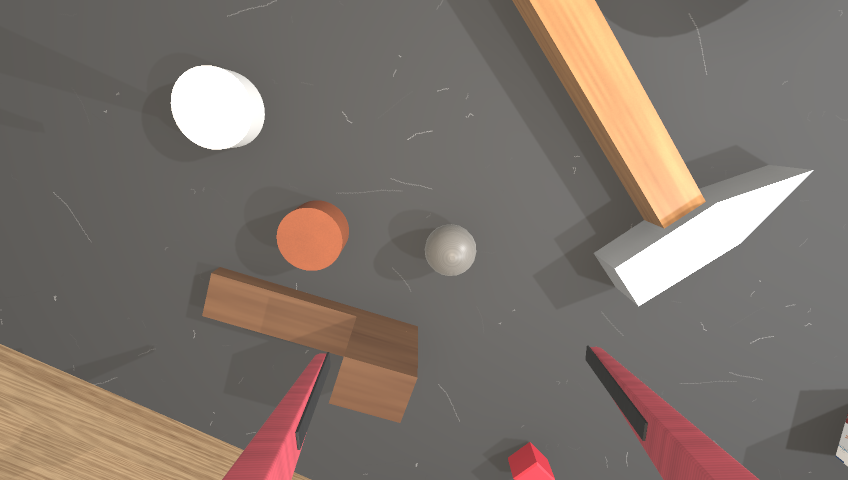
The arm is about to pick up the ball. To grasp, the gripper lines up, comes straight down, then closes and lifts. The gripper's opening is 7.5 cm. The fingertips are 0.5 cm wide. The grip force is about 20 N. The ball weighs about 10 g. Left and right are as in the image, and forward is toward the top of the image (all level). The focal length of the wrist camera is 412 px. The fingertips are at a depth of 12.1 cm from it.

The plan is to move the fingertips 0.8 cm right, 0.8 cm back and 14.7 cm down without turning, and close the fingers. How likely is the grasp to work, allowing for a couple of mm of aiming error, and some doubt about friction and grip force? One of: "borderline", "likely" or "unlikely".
likely

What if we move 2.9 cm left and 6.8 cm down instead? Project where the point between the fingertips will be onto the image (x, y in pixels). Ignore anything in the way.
(381, 274)

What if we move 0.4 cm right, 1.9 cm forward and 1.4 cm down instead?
(467, 276)

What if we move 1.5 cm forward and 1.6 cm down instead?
(454, 288)

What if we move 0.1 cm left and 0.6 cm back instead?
(453, 372)

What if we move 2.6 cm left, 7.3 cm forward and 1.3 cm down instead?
(366, 96)

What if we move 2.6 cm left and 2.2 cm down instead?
(377, 321)

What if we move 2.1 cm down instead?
(452, 322)

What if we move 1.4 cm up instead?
(463, 384)
